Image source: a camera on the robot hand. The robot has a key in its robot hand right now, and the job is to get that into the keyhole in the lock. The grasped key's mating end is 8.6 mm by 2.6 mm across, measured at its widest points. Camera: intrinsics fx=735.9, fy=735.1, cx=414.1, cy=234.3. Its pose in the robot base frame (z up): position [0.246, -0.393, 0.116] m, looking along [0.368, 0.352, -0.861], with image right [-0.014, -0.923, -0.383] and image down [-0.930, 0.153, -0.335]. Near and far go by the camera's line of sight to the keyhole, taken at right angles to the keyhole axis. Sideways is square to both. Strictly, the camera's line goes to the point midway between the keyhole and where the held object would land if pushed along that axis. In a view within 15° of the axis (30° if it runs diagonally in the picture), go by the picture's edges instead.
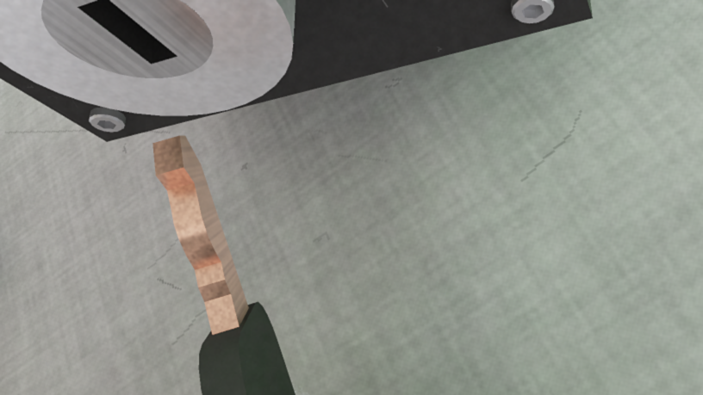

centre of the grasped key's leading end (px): (169, 139)
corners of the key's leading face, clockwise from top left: (152, 143), (179, 135), (185, 135), (159, 143)
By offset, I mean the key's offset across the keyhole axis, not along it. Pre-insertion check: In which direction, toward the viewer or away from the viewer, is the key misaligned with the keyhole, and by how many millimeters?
Away from the viewer, 4.9 mm
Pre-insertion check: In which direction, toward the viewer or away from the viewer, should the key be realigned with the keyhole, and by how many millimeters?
Toward the viewer, 4.9 mm
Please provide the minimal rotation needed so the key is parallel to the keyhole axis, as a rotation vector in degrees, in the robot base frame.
[0, 34, -4]
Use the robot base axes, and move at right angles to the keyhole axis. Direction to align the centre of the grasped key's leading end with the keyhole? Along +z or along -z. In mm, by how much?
6.7 mm +z
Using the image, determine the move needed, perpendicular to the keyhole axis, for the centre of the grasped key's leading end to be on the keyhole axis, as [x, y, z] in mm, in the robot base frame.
[0.0, -0.2, 6.7]
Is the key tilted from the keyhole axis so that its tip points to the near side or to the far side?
near side
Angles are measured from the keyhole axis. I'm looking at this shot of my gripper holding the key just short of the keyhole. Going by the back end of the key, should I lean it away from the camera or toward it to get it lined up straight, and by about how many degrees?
Toward the camera, 23°
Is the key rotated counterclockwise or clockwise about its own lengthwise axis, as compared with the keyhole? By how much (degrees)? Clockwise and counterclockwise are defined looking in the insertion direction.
24° clockwise
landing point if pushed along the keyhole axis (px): (177, 71)
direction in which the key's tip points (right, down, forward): [-0.28, -0.95, -0.15]
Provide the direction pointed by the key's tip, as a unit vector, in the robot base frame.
[0.83, 0.06, 0.55]
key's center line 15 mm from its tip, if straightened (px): (150, 290)
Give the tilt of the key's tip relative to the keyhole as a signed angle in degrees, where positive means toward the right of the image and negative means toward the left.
-26°
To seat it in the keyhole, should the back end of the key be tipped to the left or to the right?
left
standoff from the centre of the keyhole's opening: 7.5 mm
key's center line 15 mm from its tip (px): (219, 287)
